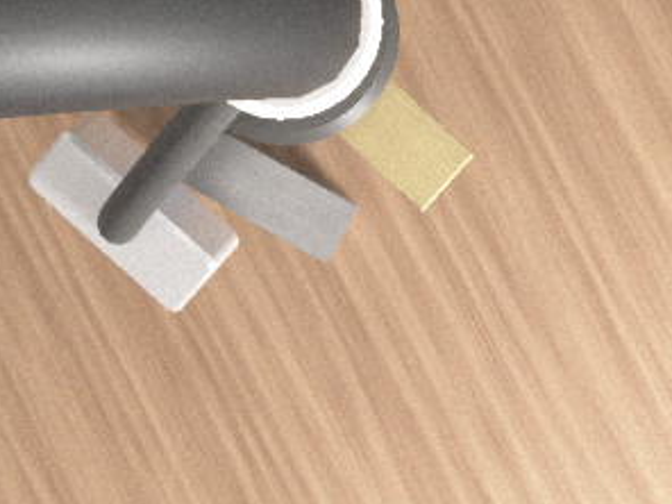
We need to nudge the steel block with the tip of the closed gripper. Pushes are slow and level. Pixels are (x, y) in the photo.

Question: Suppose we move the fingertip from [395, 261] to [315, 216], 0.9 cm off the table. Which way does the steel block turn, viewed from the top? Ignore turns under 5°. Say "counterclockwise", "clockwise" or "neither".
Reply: neither
